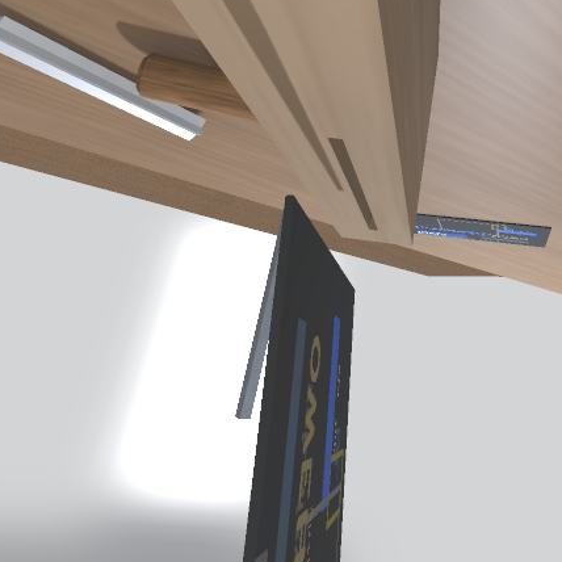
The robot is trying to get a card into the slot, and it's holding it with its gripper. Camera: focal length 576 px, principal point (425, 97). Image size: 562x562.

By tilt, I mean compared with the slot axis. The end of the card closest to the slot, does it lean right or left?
It leans left.
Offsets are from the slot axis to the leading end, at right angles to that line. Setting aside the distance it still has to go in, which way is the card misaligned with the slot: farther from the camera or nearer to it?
Nearer
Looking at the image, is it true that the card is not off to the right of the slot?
Yes
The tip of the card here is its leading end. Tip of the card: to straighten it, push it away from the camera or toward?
Toward
